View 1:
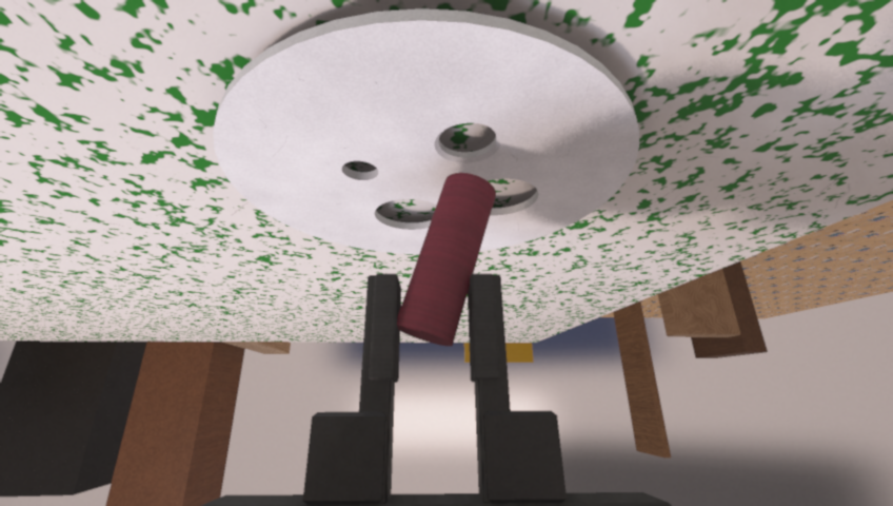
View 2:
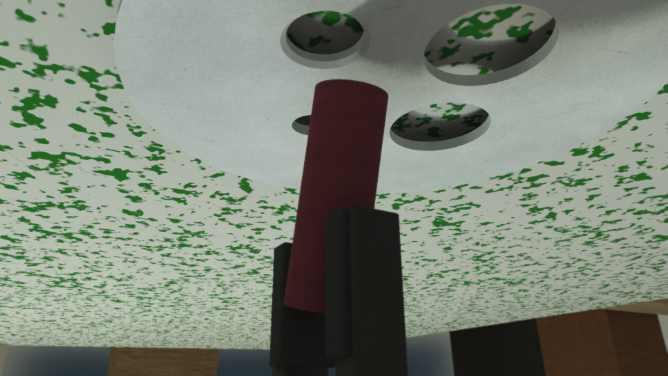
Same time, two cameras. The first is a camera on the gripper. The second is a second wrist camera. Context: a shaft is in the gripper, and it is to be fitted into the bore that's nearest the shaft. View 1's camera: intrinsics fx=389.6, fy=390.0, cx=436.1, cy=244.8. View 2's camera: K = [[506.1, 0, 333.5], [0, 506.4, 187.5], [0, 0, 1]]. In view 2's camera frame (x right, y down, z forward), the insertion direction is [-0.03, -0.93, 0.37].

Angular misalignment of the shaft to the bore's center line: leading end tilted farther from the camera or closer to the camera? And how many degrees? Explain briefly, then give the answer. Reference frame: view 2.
If it were straight, the shaft would be seen about 58° from end-on
It's seen about 72° from end-on
Its rear end leans 72 - 58 = 14° farther from the camera, so its leading end points closer to the camera
Answer: Closer, 14 degrees
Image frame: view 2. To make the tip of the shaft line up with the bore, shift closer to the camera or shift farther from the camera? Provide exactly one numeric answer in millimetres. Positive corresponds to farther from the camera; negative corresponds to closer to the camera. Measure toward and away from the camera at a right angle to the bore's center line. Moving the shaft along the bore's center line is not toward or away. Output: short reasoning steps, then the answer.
View 2: leading end at (351, 92), bore at (325, 42)
View 1: leading end at (470, 188), bore at (467, 144)
Let g be the gap along the axis, d the offset away from view 2's camera, and s the offset to the right in view 2
s ≈ 5.7 mm
In view 2 it looks 11.4 mm out along the axis: 0.79 g + 0.61 d - 0.02 s = 11.4
In view 1 it looks 0.3 mm across the axis (right is positive): -0.9 d + 0.43 s = 0.3
Solving: g = 12.7 mm, d = 2.4 mm
Answer: -2.4
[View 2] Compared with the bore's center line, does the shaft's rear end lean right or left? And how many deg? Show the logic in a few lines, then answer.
Leading end at (351, 92)
30 mm back along its center line: (334, 219)
If it were straight, that would be at (357, 213)
The difference has a component of 23.6 px left
At about 4.56 px/mm, that's 23.6 / 4.56 = 5.2 mm
Its rear end leans asin(5.2 / 30) = 10° that way, so its leading end points right
Answer: Left, 10 degrees
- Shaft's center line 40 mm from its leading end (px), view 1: (433, 303)
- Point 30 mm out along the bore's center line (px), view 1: (471, 229)
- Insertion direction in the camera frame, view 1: [-0.01, -0.93, 0.36]
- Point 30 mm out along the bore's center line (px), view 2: (328, 155)
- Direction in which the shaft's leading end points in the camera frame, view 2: [0.13, -0.98, 0.12]
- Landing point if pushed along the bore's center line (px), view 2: (349, 47)
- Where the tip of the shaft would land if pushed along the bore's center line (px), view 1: (468, 155)
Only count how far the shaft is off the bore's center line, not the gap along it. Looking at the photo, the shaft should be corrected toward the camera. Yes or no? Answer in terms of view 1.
Yes
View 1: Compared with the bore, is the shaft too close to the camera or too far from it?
Too far
